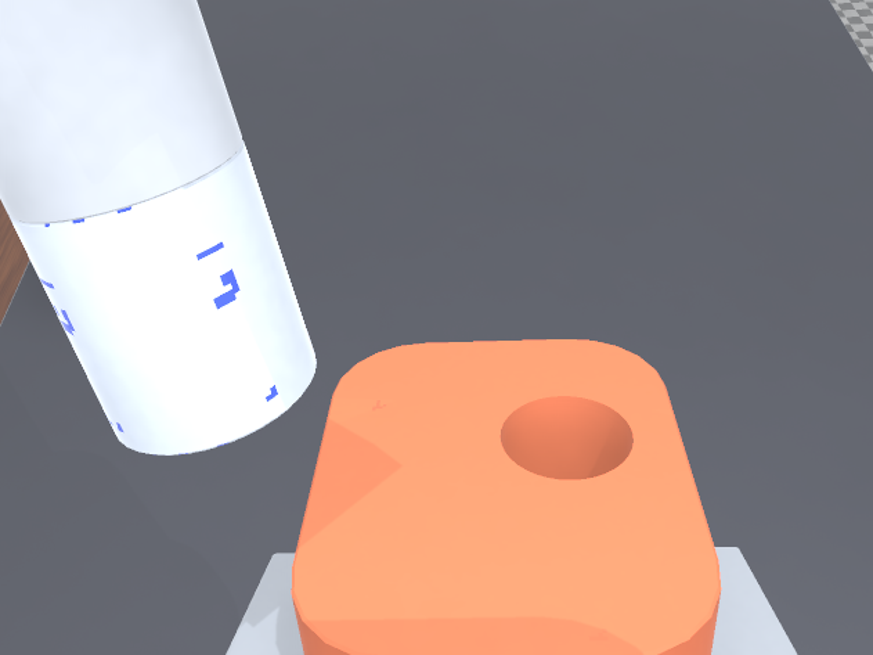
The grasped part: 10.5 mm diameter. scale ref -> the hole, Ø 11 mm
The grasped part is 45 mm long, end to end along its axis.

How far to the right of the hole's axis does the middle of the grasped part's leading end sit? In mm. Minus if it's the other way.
-21.7
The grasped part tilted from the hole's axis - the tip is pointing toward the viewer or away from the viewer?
toward
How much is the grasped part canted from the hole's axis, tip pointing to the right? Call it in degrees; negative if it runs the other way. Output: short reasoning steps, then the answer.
Tip at x=218, y=394
10 mm back along its center line: x=146, y=216
If it were straight, that would be at x=177, y=215
The difference has a component of 33.9 px to the left
At about 22.16 px/mm, that's 33.9 / 22.16 = 1.5 mm
Its rear end leans asin(1.5 / 10) = 9° that way, so its tip points to the right
So: 9
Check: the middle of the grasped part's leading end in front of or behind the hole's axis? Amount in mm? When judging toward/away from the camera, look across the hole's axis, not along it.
in front, 20.1 mm
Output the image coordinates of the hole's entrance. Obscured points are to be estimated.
x=566, y=435
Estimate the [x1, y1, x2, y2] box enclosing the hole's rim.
[500, 396, 633, 479]
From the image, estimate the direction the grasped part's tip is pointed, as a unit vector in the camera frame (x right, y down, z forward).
[0.21, 0.85, 0.48]
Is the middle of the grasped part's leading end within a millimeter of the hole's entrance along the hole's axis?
no
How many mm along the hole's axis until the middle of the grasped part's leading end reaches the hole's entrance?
21.0 mm
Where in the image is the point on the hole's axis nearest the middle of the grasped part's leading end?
x=571, y=202
